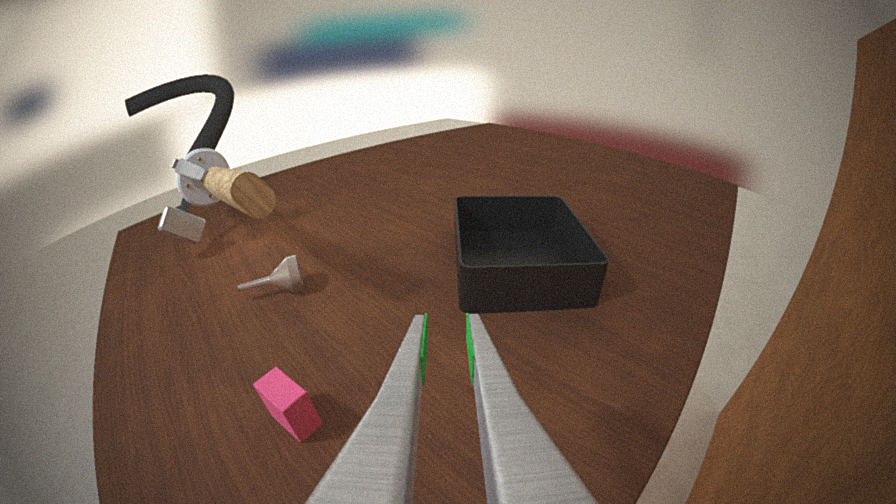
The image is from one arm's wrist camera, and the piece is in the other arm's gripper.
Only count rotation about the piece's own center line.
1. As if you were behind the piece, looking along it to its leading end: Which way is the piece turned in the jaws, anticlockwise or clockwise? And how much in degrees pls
15° anticlockwise

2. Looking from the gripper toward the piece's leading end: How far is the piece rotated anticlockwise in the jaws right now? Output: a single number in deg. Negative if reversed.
15

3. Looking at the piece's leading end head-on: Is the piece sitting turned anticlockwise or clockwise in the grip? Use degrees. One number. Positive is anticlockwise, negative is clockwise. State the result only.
-15

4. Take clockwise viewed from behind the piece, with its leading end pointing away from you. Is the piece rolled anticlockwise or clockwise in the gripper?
anticlockwise
